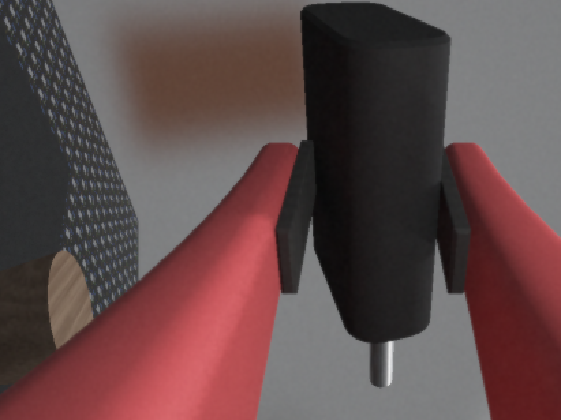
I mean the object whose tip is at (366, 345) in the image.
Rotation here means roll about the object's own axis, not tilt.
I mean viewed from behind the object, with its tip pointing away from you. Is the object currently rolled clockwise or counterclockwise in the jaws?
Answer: Counterclockwise
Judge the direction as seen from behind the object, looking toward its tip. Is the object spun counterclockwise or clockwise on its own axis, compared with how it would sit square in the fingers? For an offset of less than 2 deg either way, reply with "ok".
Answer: Counterclockwise
